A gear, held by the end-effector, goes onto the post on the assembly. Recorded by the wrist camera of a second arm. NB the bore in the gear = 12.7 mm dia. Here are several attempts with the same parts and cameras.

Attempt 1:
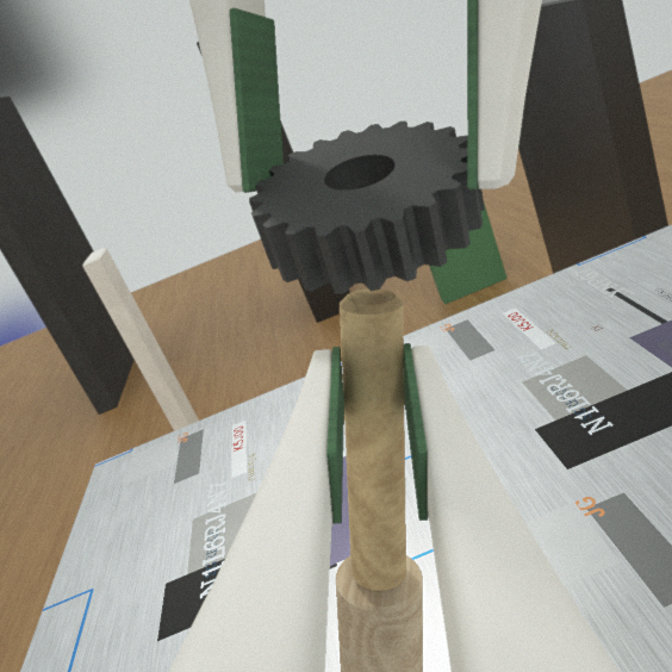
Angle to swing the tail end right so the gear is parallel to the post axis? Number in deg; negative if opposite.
11

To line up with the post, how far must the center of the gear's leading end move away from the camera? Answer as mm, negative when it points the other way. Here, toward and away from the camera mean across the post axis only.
-2.1
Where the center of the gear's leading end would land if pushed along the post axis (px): [375, 292]

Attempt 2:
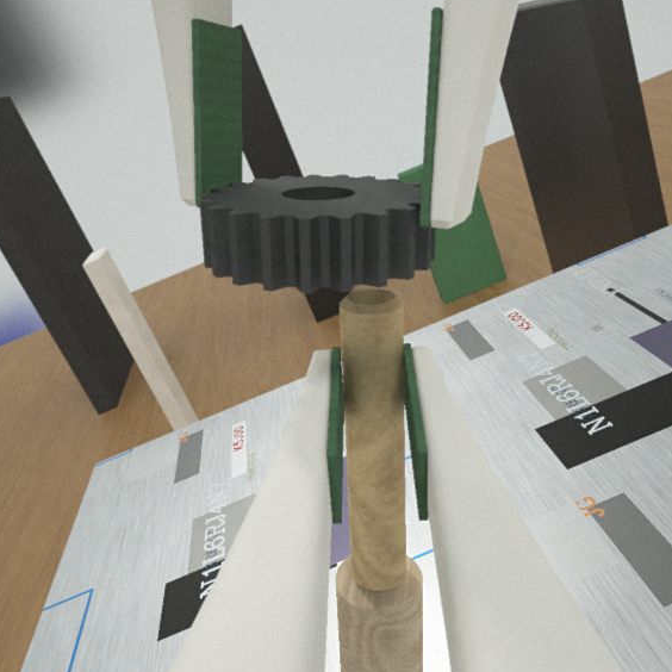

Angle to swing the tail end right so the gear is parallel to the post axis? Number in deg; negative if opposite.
-2

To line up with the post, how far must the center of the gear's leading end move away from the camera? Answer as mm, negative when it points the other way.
3.8
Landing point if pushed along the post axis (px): [322, 305]

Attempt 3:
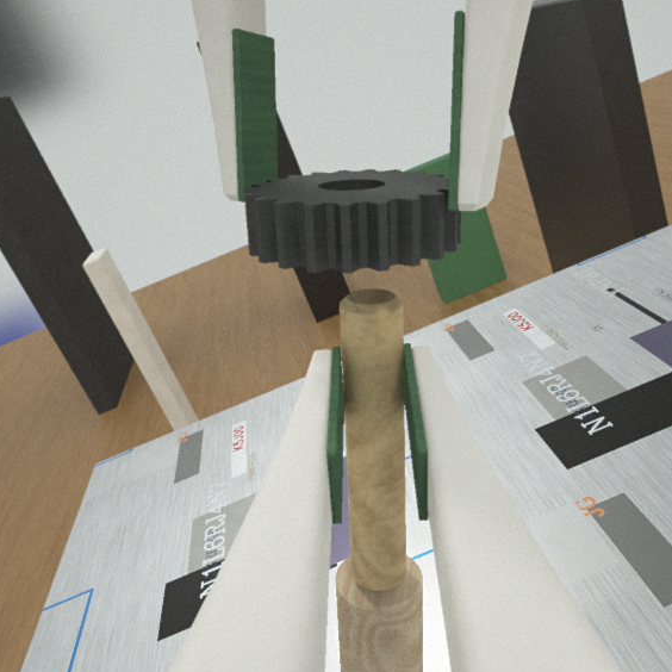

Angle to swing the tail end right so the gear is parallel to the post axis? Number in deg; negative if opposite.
0

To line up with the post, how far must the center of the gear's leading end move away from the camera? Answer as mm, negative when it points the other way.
-6.3
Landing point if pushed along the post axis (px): [355, 286]
